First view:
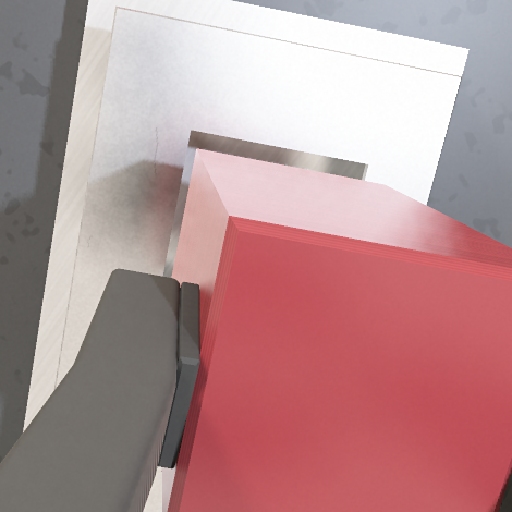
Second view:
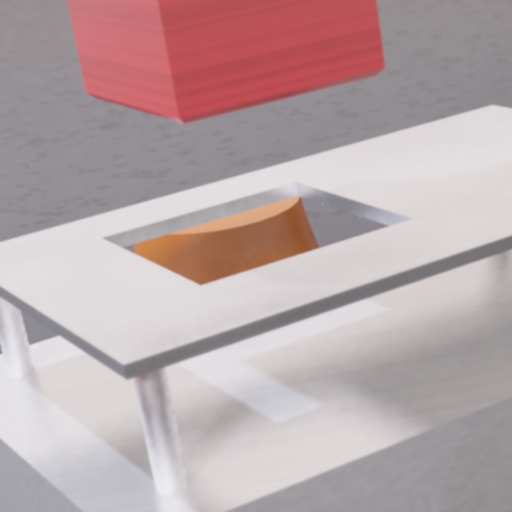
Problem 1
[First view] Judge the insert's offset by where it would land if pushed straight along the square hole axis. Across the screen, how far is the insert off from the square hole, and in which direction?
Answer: 1.3 mm to the left
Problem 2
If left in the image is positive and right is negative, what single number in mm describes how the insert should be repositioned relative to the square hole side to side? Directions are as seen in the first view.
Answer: -1.3 mm
